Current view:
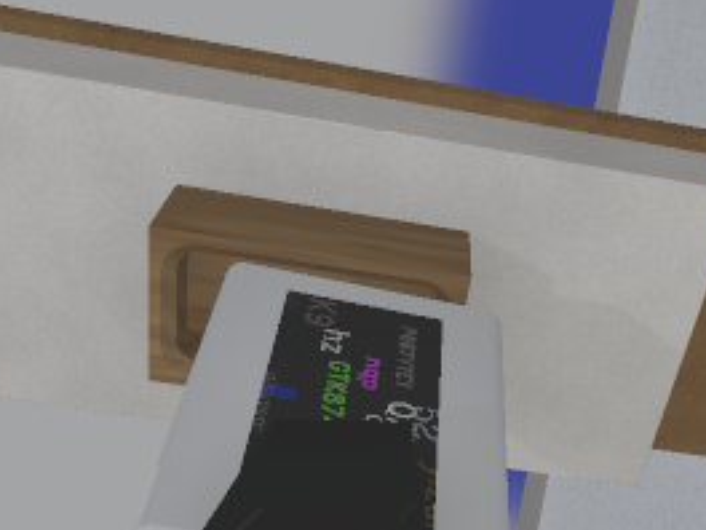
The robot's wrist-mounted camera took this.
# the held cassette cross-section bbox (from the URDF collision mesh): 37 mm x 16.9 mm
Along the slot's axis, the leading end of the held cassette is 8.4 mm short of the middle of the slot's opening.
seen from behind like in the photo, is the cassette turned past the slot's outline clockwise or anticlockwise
clockwise

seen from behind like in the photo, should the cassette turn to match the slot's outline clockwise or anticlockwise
anticlockwise

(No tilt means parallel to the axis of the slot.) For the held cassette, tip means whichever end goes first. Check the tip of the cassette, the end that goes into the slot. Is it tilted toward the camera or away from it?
Toward the camera

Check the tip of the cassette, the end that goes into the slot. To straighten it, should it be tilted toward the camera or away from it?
Away from it

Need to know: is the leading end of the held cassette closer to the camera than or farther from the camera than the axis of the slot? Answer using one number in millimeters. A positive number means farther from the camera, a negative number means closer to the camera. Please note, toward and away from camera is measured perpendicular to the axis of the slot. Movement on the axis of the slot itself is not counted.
-5.7

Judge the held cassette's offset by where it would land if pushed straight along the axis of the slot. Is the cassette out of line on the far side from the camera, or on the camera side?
On the camera side, 5.7 mm.

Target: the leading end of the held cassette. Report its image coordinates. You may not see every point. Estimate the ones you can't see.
(359, 336)

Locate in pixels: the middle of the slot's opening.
(304, 330)

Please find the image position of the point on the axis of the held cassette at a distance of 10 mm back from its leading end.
(352, 380)

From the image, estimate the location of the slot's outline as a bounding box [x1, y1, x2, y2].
[172, 253, 442, 400]

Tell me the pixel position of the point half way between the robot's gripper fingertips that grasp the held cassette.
(350, 513)

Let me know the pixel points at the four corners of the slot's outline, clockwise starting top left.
(174, 253), (442, 295), (423, 400), (172, 364)

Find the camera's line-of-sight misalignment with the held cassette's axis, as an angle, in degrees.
35

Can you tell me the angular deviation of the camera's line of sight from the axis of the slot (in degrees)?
29

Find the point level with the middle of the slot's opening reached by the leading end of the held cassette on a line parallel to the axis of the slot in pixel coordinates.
(363, 308)
